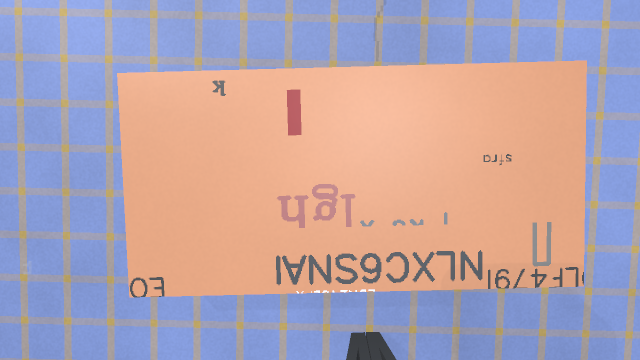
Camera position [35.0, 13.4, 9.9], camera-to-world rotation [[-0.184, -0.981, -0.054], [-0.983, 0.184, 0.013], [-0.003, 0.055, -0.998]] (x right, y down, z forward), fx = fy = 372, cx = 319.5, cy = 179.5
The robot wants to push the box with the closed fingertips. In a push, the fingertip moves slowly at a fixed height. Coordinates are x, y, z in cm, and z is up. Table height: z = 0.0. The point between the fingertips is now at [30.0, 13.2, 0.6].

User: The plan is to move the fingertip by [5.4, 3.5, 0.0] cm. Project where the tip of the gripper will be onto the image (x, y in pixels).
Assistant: [191, 167]

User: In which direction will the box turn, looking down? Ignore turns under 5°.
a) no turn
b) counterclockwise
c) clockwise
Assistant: c
